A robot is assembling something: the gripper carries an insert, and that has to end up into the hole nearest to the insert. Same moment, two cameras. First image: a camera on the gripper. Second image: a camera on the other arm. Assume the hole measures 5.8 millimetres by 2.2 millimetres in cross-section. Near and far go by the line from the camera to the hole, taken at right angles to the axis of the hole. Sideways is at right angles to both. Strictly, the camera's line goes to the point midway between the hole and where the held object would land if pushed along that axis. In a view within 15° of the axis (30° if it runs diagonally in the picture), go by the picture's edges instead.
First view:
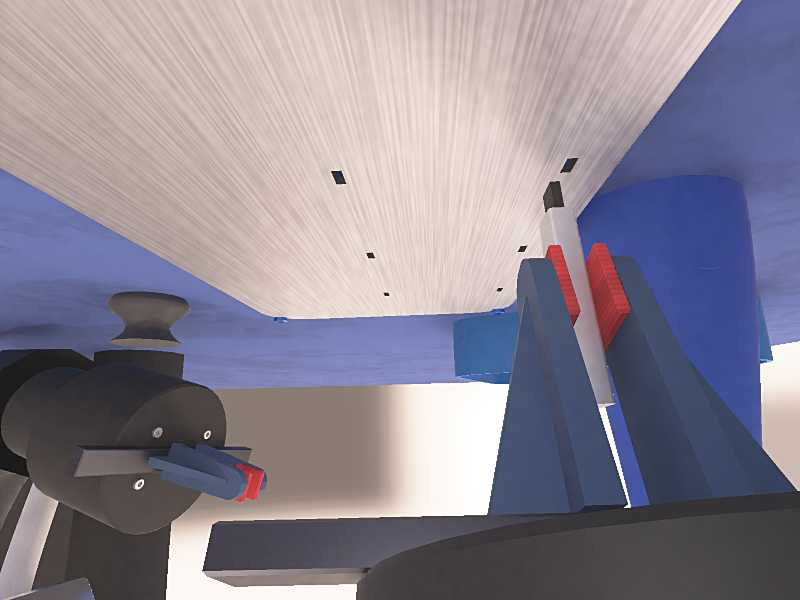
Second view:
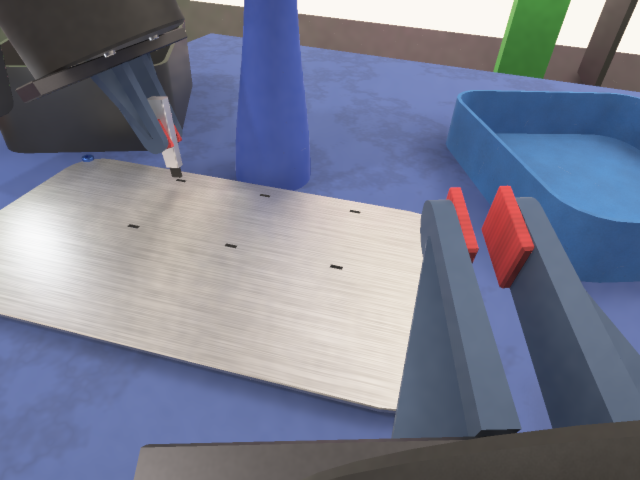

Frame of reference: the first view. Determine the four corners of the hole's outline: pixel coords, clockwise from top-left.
[567, 158], [578, 157], [570, 172], [559, 172]
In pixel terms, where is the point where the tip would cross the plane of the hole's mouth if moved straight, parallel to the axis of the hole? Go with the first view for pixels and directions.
[548, 167]
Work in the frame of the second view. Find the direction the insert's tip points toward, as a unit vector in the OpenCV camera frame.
[0.05, 0.82, 0.56]
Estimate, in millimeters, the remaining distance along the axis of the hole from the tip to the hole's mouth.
5 mm
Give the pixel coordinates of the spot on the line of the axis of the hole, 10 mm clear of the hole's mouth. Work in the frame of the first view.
[574, 210]
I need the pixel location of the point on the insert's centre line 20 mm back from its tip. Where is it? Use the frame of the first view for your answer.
[566, 279]
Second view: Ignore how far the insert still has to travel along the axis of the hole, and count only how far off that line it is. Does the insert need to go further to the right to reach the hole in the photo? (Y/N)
Y
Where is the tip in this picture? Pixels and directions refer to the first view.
[550, 188]
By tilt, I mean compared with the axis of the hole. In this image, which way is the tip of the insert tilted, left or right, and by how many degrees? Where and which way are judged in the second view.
Right, 5 degrees
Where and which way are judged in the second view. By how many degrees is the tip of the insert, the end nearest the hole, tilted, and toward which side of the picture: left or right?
5° to the right
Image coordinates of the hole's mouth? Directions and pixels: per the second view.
[181, 180]
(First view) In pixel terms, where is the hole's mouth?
[568, 165]
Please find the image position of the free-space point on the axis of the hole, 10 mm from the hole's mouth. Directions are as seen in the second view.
[178, 165]
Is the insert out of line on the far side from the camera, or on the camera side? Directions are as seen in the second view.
On the camera side, 4 mm.
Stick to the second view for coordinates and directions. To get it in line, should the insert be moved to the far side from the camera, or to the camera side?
To the far side from the camera, 4 mm.
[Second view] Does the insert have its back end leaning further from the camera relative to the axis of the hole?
yes
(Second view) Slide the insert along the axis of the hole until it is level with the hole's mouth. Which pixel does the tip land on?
[178, 184]
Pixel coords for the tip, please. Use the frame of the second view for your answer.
[177, 176]
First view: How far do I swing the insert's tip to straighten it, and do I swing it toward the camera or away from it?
6°, toward the camera
